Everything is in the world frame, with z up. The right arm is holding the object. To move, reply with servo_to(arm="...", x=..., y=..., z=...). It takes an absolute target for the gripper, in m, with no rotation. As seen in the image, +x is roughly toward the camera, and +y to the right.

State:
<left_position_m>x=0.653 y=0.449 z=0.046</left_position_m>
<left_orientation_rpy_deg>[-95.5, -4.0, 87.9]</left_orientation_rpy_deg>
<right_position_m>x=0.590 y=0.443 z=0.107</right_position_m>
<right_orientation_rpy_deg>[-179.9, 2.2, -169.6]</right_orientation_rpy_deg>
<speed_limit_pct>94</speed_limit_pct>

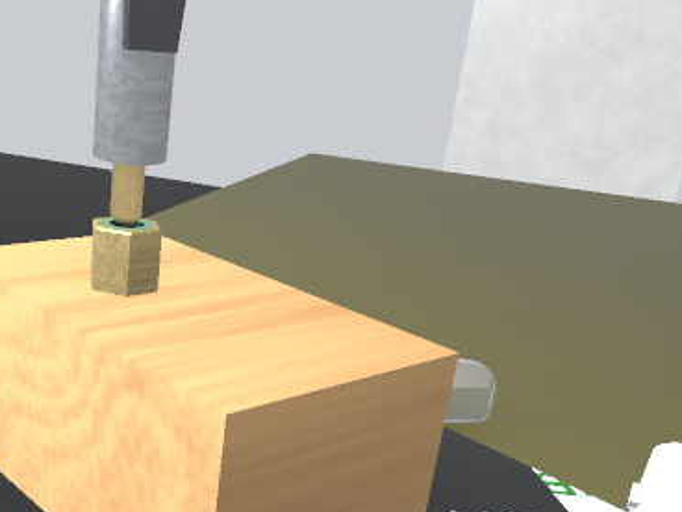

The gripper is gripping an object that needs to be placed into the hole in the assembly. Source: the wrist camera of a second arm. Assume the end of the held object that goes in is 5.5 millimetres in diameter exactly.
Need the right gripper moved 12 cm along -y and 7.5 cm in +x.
servo_to(arm="right", x=0.665, y=0.323, z=0.107)
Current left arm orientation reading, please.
[-95.5, -4.0, 87.9]
